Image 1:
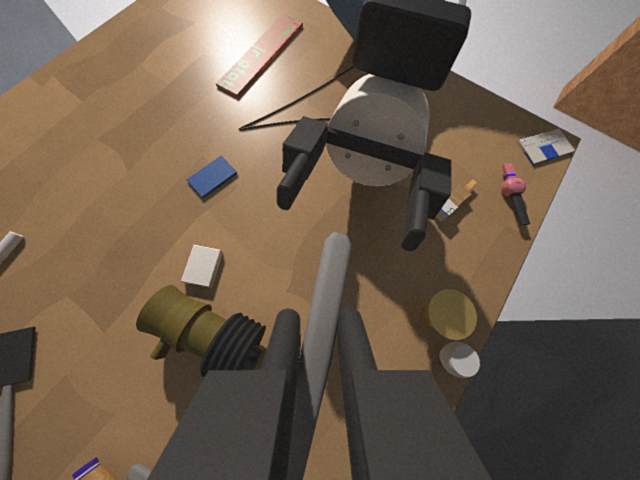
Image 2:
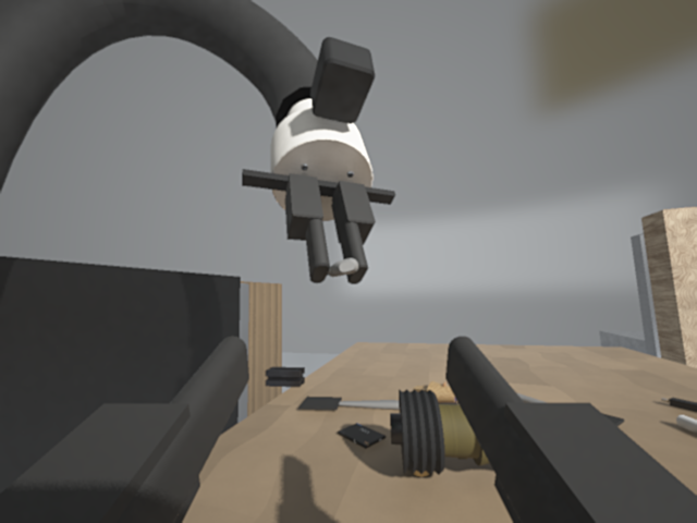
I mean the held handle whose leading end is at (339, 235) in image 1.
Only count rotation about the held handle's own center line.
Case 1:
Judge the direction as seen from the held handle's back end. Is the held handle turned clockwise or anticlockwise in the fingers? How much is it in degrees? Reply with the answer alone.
15° clockwise
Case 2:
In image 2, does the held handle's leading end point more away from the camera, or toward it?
toward
